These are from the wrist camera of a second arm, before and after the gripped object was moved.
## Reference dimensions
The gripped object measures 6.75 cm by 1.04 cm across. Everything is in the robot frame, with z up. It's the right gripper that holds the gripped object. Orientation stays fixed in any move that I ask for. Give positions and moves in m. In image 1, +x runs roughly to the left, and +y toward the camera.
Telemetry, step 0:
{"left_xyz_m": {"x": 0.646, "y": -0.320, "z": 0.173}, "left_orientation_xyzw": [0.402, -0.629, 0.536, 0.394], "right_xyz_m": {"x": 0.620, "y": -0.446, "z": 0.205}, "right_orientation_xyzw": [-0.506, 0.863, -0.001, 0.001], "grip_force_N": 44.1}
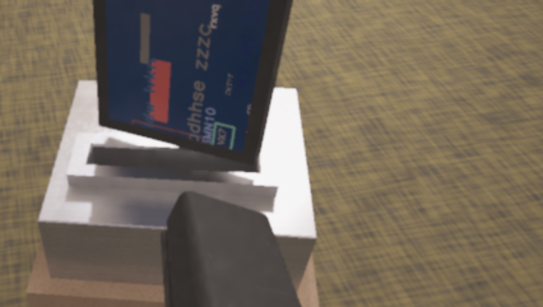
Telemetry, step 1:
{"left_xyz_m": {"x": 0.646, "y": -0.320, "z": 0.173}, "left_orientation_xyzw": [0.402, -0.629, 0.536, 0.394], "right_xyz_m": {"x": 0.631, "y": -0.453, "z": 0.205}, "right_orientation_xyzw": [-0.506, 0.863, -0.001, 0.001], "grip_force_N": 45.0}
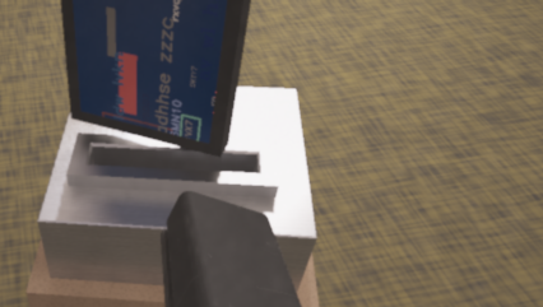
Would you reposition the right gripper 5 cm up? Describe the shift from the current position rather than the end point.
{"x": 0.000, "y": 0.000, "z": 0.050}
